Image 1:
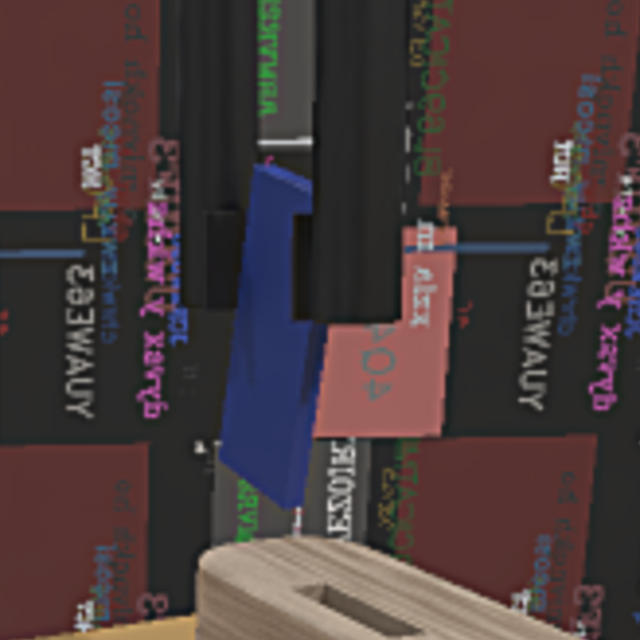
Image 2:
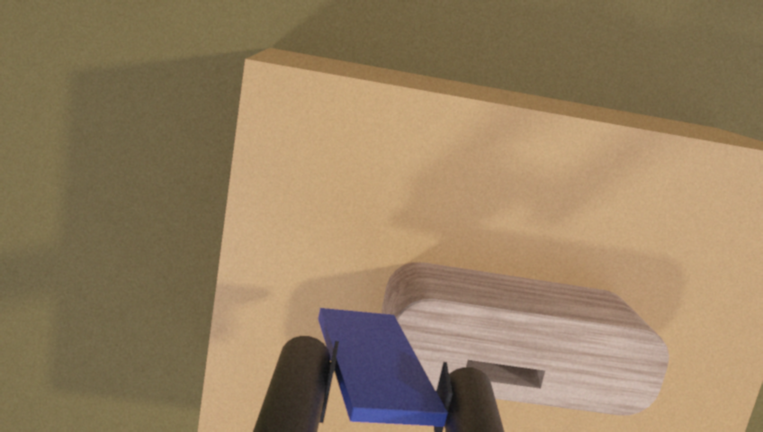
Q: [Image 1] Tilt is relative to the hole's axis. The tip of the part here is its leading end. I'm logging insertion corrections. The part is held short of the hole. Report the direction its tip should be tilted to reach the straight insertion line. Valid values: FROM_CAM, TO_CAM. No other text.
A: TO_CAM

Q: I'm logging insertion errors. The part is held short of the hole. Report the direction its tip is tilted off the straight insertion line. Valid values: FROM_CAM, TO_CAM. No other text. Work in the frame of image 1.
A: FROM_CAM

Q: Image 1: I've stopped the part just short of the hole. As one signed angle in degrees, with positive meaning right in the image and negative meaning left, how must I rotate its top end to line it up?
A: -5°

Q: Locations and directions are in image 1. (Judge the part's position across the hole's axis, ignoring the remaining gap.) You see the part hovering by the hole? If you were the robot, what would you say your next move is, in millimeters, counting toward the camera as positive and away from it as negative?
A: +42 mm

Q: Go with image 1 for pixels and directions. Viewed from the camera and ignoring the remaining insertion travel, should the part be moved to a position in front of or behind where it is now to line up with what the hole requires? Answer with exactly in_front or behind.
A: in_front

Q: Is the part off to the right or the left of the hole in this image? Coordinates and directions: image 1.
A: The left

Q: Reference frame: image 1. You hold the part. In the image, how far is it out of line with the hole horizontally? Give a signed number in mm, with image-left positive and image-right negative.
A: +14 mm
